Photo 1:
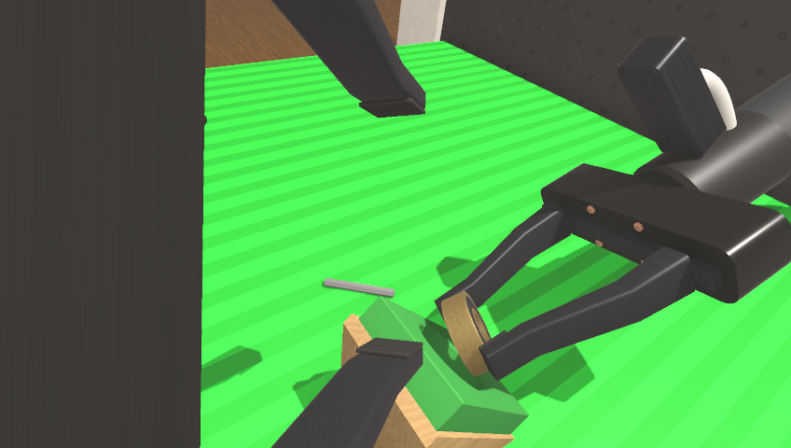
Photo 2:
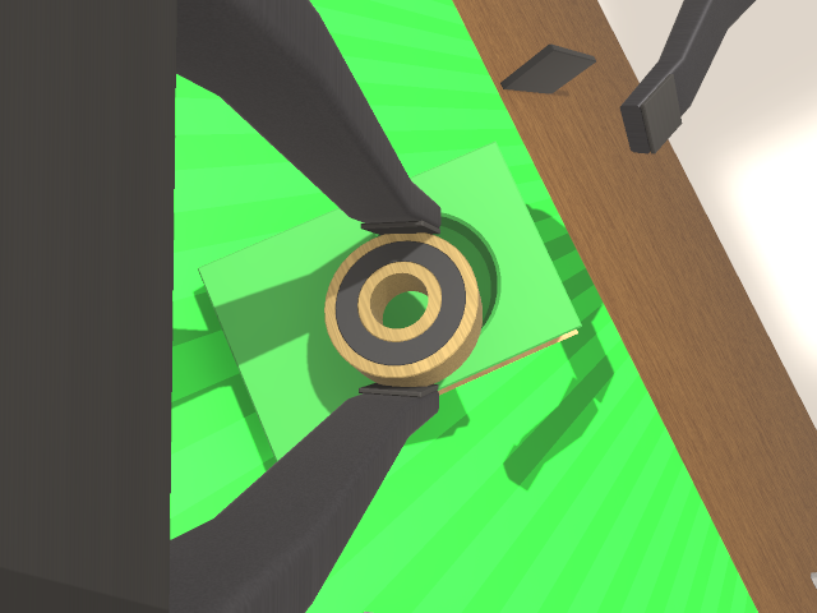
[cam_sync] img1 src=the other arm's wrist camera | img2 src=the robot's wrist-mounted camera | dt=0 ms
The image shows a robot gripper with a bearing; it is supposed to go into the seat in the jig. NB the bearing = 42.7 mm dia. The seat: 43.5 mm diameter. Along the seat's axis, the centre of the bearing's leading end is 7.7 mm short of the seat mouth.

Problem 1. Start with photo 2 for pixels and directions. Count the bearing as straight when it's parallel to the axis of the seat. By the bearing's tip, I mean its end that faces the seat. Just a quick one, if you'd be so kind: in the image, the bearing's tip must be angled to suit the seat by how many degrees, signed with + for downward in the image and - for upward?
-16°

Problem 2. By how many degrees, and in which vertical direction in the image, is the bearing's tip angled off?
16° down

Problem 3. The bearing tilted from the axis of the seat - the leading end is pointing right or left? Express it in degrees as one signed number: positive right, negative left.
+13

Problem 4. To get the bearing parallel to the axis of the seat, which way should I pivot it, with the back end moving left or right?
right
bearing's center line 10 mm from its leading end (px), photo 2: (401, 304)
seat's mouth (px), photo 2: (427, 283)
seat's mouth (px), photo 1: (451, 355)
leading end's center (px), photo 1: (459, 337)
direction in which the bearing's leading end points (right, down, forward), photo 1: [-0.87, 0.45, 0.20]
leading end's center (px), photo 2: (409, 316)
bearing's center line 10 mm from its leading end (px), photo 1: (476, 329)

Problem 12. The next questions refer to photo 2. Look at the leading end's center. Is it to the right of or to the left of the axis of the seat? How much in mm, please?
5.8 mm left

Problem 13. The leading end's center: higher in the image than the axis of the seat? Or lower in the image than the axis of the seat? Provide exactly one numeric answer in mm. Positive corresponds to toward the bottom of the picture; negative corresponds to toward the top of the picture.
+10.9

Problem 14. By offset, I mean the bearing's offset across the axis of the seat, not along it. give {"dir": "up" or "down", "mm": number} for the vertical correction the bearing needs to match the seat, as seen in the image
{"dir": "up", "mm": 10.9}
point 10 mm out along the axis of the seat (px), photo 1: (464, 341)
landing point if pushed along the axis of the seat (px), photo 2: (409, 318)
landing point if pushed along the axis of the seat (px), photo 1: (449, 347)
